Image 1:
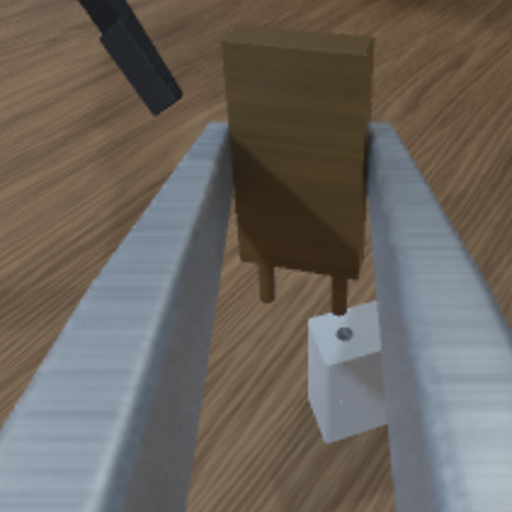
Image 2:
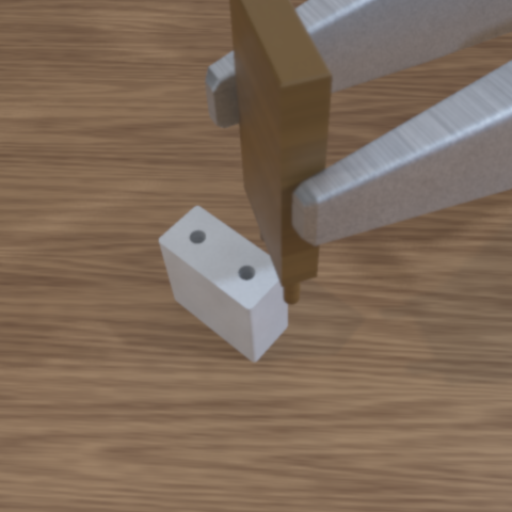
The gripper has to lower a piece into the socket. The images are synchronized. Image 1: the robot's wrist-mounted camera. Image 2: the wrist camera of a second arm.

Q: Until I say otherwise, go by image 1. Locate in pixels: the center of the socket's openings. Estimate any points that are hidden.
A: (376, 325)

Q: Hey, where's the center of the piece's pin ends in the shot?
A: (303, 305)

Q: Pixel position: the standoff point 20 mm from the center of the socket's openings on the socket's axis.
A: (379, 273)

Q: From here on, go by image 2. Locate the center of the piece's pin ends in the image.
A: (279, 266)

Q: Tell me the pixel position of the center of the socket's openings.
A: (221, 254)

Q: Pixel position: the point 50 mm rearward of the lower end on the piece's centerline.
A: (277, 129)

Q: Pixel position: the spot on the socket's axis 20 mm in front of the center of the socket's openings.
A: (215, 213)

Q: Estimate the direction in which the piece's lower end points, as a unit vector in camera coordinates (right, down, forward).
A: [0.02, 0.62, 0.79]

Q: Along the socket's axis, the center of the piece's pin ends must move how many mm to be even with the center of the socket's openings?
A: 15.5 mm

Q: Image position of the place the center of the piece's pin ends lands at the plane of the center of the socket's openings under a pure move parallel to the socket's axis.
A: (279, 296)

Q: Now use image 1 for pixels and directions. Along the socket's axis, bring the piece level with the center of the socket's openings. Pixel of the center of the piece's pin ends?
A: (303, 345)

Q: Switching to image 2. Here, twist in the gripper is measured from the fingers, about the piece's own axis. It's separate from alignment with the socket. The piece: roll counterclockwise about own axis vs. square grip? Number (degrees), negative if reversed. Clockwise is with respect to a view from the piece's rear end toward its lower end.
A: -13.1

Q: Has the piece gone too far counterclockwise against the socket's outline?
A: No

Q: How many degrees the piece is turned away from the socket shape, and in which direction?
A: 32.2° clockwise

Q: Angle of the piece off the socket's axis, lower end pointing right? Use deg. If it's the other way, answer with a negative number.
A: -0.1

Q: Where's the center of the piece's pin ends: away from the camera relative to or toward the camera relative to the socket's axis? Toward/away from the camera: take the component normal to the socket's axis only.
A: toward

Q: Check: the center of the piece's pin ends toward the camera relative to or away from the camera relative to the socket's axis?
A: toward

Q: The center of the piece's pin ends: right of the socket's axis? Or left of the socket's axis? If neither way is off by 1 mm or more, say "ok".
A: right

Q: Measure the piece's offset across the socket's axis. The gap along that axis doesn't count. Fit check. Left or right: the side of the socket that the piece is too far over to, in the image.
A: Right

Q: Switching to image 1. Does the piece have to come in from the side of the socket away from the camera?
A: No

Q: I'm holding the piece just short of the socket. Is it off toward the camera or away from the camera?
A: It's off toward the camera.
